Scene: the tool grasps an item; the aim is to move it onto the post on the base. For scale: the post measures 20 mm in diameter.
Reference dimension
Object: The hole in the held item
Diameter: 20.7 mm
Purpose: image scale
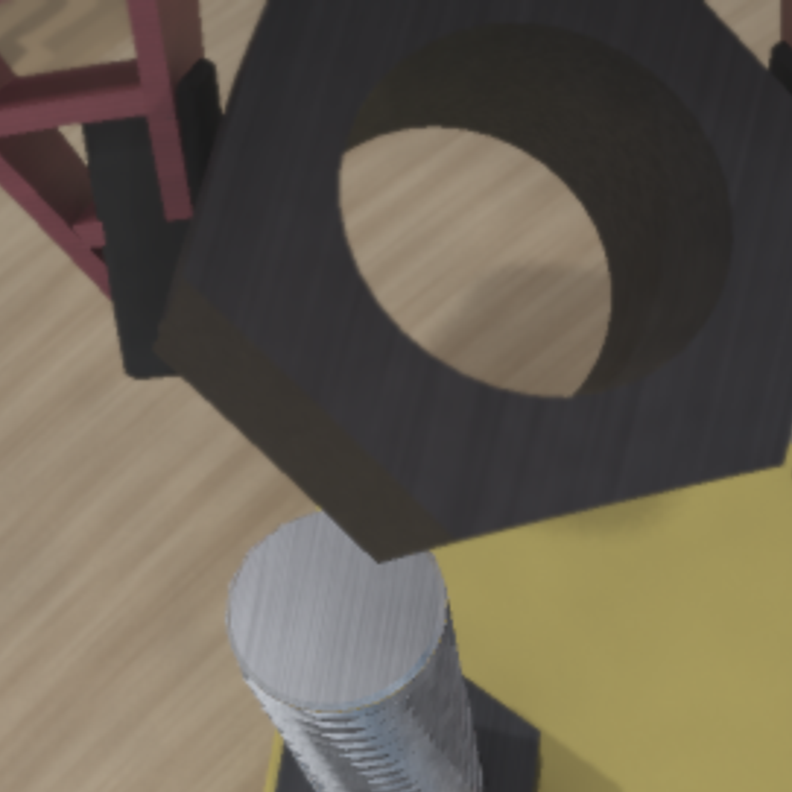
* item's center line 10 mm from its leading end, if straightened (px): (438, 183)
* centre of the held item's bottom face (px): (450, 281)
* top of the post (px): (333, 604)

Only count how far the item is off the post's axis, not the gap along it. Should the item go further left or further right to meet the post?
left

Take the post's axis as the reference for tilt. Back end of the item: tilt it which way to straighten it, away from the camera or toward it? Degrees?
Away from the camera, 24°
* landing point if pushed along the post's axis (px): (483, 551)

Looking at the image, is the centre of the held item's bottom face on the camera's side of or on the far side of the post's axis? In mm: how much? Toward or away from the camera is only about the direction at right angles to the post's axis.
1.6 mm to the far side

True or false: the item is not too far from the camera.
False
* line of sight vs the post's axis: 24 degrees
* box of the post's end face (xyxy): [230, 511, 439, 703]
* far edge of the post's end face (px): (313, 514)
